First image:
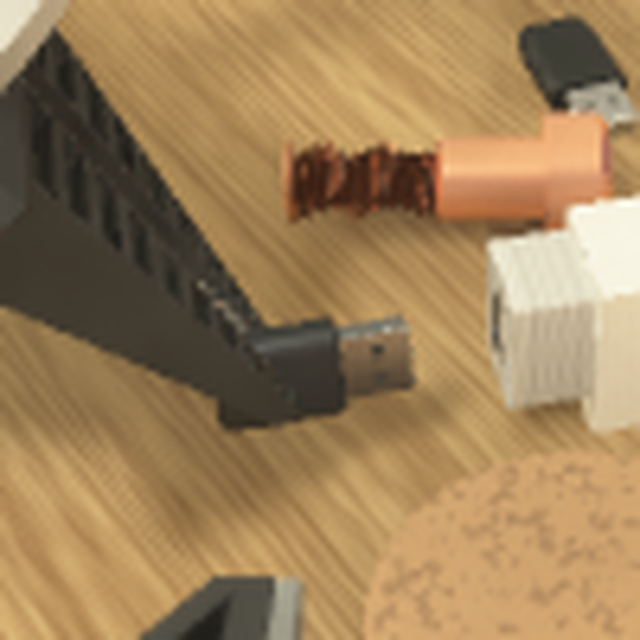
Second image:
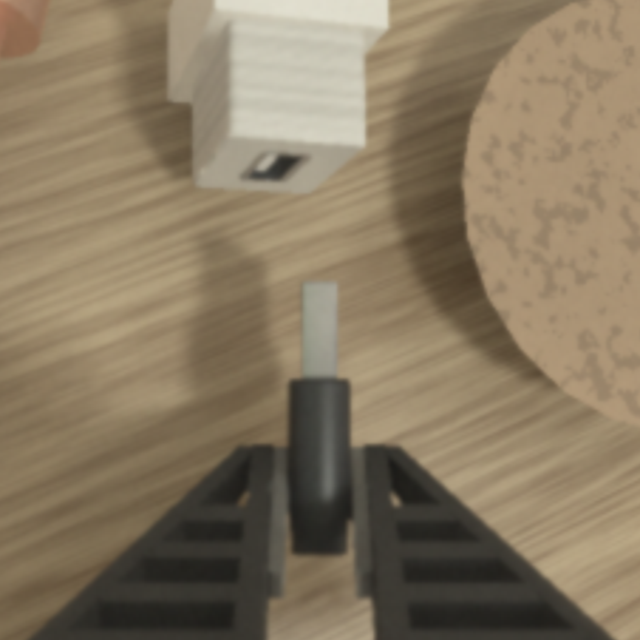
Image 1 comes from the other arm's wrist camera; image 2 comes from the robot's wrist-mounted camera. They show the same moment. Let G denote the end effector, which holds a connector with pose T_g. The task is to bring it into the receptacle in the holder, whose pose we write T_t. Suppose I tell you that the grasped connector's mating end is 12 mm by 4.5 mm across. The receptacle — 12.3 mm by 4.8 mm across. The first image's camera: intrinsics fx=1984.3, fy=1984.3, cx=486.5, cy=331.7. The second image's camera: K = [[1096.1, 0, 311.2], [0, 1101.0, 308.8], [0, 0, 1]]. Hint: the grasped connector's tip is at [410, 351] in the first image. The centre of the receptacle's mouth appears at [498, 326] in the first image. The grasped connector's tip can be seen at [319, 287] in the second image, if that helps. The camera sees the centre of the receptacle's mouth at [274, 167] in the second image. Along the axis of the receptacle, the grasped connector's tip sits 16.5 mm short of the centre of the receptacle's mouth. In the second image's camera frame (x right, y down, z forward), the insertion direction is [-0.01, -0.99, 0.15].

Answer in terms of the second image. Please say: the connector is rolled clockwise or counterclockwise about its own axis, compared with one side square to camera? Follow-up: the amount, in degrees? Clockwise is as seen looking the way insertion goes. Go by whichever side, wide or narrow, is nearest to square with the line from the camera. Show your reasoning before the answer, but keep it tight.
Across its leading end, its midline runs from [301, 287] to [336, 287]
Square to the camera, that would run from [301, 287] to [336, 287]
So it's rolled about 0°
=> 0 degrees

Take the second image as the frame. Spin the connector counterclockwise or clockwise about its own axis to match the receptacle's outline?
clockwise

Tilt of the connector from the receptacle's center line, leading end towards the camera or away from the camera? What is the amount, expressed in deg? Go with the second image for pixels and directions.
towards, 2 degrees

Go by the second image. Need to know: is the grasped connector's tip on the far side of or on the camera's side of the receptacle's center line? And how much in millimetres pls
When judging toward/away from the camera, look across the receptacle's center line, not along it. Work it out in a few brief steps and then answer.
The second image: leading end at [319, 287], receptacle at [274, 167]
The first image: leading end at [410, 351], receptacle at [498, 326]
Let g be the gap along the axis, d the offset away from the second image's camera, and s the offset to the right in the second image
s ≈ 5.8 mm
In the second image it looks 15.5 mm out along the axis: 0.96 g + 0.27 d - 0.01 s = 15.5
In the first image it looks 1.6 mm across the axis (down is positive): 0.85 d + 0.52 s = 1.6
Solving: g = 16.7 mm, d = -1.7 mm
=> camera's side, 1.7 mm

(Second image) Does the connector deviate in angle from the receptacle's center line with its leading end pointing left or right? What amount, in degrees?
right, 1 degree
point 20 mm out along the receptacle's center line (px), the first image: [384, 345]
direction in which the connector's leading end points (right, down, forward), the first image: [0.97, -0.18, 0.15]
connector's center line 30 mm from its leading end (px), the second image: [319, 523]
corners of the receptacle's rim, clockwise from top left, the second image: [268, 153], [304, 156], [279, 180], [246, 178]
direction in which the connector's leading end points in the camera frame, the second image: [0.00, -0.99, 0.11]
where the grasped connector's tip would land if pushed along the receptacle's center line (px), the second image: [317, 164]
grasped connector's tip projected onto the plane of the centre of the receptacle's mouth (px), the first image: [505, 335]
